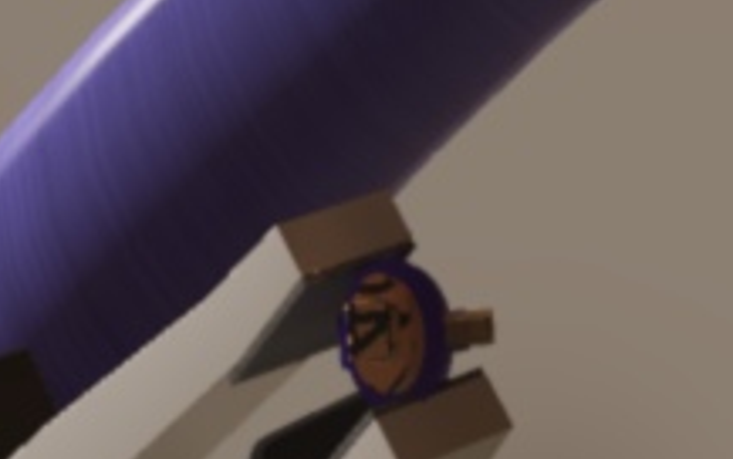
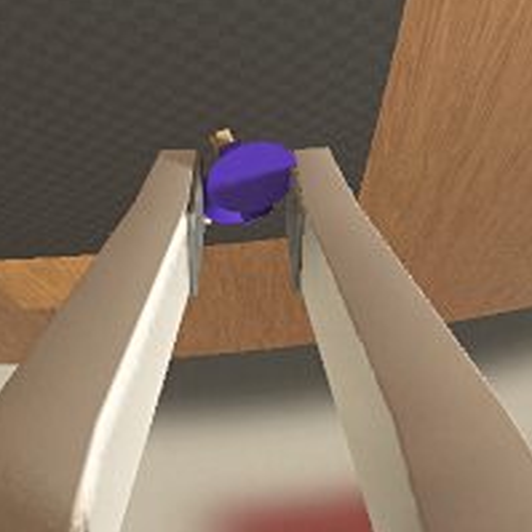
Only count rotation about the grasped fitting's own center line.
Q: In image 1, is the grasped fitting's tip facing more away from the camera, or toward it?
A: Toward
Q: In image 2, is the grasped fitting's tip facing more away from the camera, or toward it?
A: Away
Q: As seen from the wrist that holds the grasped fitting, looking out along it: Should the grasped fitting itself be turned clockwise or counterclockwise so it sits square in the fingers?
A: Clockwise
